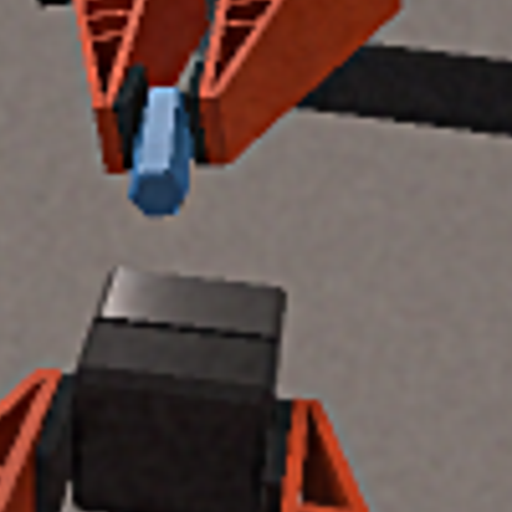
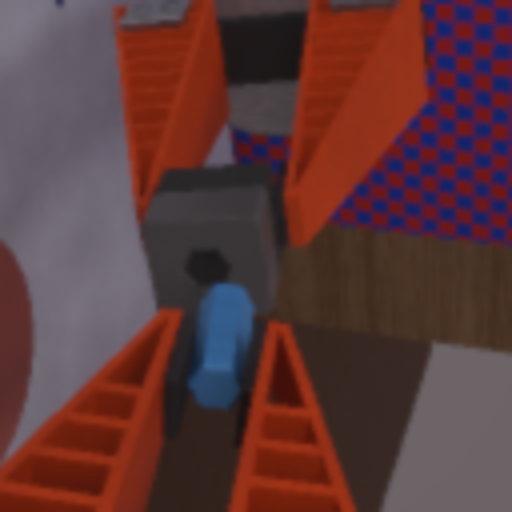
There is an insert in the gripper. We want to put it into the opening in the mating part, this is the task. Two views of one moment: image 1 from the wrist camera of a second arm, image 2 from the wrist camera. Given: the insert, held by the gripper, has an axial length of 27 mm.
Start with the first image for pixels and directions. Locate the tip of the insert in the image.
[157, 196]
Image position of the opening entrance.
[192, 347]
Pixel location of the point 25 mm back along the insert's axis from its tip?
[167, 111]
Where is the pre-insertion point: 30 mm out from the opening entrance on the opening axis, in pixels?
[217, 237]
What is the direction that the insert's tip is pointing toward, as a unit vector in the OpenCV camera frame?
[-0.03, 0.60, -0.80]
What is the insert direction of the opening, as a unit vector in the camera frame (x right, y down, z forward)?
[-0.11, 0.53, -0.84]
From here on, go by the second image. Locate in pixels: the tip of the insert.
[227, 303]
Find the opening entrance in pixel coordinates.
[207, 269]
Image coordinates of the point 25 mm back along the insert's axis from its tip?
[217, 382]
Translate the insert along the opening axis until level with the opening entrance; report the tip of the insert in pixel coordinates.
[246, 228]
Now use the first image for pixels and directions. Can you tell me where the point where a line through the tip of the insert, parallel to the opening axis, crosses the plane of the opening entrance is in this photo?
[129, 285]
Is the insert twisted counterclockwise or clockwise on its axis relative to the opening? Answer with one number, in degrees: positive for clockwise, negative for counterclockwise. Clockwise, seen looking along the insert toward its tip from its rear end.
12
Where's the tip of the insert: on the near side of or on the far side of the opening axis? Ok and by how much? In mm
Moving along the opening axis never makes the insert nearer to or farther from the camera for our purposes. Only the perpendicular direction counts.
Near side, 6 mm
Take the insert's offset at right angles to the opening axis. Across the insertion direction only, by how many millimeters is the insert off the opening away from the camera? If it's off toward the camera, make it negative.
-6 mm
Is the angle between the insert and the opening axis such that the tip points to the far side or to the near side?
Far side
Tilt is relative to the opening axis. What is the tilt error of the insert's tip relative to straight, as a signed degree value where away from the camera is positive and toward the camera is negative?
+4°
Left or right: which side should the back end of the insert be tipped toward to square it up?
Right
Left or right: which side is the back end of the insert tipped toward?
Left
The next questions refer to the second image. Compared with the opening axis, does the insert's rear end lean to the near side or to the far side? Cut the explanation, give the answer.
Near side
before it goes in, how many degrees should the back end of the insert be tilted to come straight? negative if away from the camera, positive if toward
-6°
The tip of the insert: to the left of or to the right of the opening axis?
Right
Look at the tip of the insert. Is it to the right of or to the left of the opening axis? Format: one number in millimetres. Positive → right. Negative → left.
5
